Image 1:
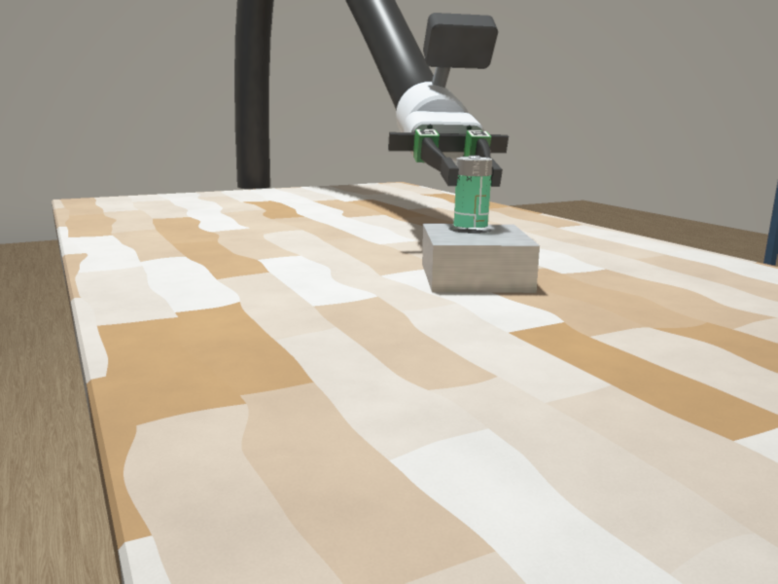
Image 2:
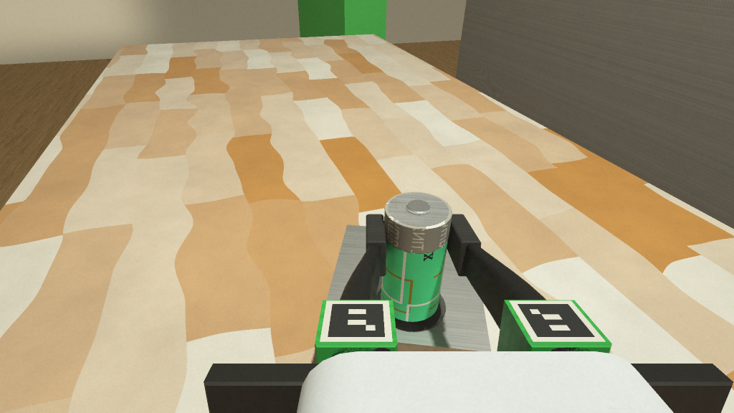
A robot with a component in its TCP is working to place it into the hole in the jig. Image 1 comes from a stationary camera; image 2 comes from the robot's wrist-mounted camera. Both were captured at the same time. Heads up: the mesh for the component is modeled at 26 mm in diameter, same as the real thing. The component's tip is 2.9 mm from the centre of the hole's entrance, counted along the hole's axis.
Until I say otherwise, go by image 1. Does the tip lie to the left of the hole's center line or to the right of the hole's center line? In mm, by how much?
0.5 mm right
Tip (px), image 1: (470, 225)
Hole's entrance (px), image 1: (470, 229)
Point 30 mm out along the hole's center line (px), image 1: (471, 189)
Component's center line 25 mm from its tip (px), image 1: (472, 192)
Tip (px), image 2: (409, 300)
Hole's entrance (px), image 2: (410, 303)
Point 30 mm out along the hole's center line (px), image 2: (415, 253)
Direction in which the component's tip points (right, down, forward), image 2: [-0.01, 0.83, 0.56]
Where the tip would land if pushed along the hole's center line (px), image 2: (408, 304)
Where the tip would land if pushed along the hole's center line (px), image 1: (470, 229)
